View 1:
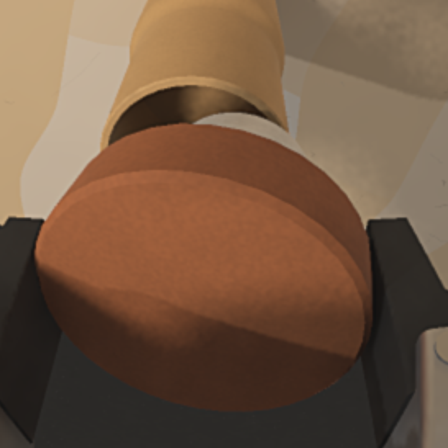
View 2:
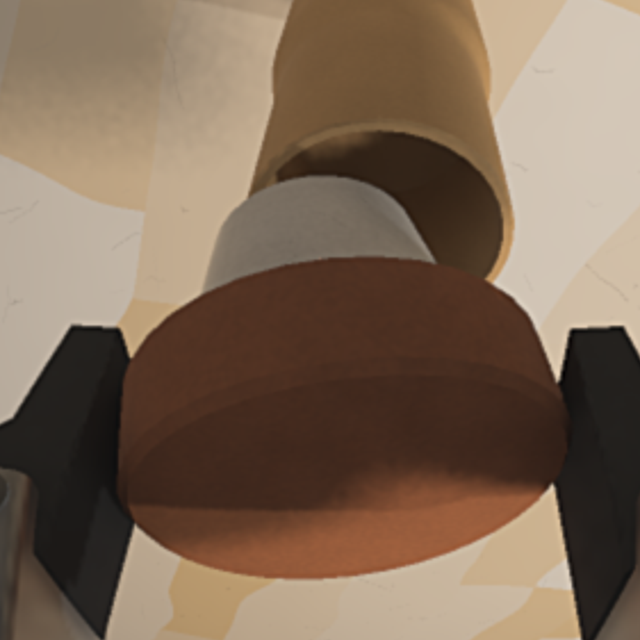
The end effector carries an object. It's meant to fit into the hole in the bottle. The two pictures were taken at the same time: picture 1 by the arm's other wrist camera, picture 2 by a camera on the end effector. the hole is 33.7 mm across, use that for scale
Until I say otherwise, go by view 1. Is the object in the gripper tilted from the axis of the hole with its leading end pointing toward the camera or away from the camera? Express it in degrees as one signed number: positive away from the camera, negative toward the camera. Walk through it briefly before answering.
If it were straight, the object would be seen about 38° from end-on
It's seen about 34° from end-on
Its tail end leans 38 - 34 = 4° toward the camera, so its leading end points away from the camera
Answer: 4

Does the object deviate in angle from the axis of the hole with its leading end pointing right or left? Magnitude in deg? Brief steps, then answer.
Leading end at (238, 177)
30 mm back along its center line: (201, 292)
If it were straight, that would be at (238, 307)
The difference has a component of 37.8 px left
At about 7.2 px/mm, that's 37.8 / 7.2 = 5.2 mm
Its tail end leans asin(5.2 / 30) = 10° that way, so its leading end points right
Answer: right, 10°

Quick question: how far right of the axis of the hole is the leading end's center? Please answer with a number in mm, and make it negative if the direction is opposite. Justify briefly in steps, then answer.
Leading end at (238, 177), hole at (194, 163)
Gap along the axis ≈ 3.9 mm
Pushed straight in, it lands at (238, 164)
Its miss has a component of 43.8 px right
Scale that way ≈ 5.3 px/mm
Offset = 43.8 / 5.3 = 8.3 mm
Answer: 8.3

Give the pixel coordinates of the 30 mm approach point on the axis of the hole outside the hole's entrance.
(182, 285)

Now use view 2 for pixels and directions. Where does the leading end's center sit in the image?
(315, 255)

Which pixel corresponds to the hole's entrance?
(378, 238)

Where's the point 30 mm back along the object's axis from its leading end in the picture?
(344, 456)

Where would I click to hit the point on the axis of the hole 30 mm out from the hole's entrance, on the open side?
(375, 417)

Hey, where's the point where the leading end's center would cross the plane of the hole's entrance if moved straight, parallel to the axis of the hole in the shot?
(317, 236)

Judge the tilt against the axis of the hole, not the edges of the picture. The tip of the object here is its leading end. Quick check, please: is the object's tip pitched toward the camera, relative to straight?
Yes

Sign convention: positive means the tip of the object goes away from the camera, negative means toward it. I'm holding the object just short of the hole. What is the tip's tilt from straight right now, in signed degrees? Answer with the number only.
-4

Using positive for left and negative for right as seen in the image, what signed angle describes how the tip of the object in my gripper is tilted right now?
10°

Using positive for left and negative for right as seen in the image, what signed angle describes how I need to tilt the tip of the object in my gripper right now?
-10°
